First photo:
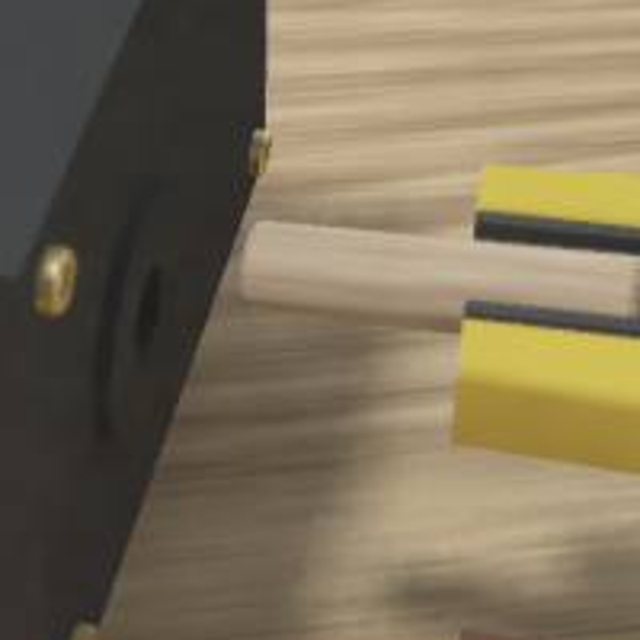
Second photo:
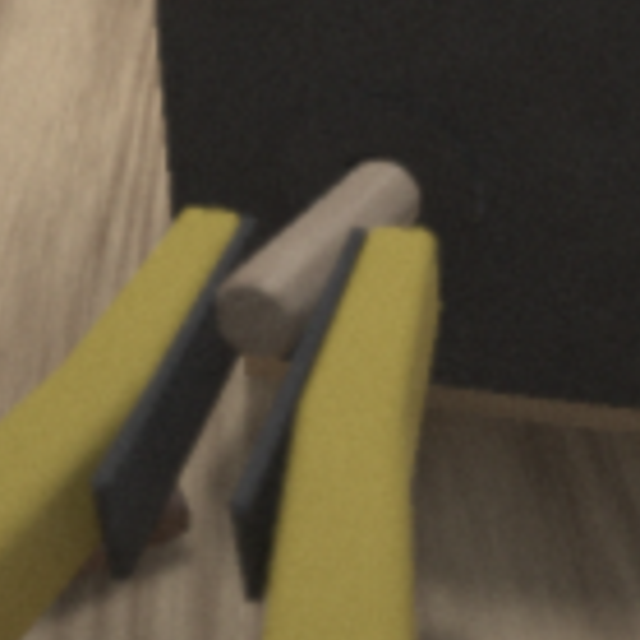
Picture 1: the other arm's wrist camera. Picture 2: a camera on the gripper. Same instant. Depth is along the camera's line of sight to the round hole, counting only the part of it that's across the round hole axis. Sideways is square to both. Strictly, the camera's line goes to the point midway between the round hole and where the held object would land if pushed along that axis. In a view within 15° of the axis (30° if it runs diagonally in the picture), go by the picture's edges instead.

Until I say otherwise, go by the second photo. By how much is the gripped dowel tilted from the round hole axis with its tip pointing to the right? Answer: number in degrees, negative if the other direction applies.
7
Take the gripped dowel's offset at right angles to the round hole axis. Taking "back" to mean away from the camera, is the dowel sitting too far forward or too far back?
too far forward
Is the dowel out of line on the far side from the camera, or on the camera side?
On the camera side, 5.2 mm.
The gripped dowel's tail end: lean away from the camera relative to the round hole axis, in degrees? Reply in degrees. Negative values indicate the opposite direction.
-7
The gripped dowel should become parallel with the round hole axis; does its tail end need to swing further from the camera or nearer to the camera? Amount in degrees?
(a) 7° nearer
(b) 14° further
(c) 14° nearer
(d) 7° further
d
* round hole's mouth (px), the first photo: (148, 313)
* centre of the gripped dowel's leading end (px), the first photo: (252, 266)
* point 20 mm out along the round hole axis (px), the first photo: (387, 355)
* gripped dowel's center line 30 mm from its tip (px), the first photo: (614, 302)
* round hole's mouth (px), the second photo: (376, 189)
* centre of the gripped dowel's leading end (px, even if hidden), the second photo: (385, 195)
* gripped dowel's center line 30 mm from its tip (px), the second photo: (263, 310)
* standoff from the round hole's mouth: 7.9 mm
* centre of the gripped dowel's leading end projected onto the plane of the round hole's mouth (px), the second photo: (406, 159)
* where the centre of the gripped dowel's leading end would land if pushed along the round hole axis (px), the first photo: (158, 249)
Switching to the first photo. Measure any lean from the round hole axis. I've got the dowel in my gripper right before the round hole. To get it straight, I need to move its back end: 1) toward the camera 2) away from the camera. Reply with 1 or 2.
2
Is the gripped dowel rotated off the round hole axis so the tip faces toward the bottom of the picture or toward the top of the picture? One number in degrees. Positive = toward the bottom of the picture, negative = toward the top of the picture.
4
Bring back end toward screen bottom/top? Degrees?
Toward screen bottom, 4°
